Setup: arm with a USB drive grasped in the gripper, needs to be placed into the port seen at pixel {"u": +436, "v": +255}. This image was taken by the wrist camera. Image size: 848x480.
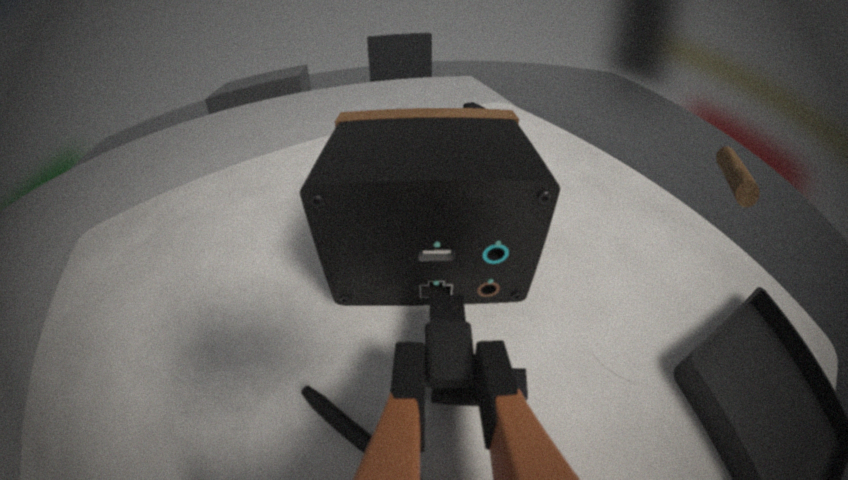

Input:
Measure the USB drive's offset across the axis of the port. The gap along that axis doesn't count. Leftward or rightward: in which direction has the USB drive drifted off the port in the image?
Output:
Rightward

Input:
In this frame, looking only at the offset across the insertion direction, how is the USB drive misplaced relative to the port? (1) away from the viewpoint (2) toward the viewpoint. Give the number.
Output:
1
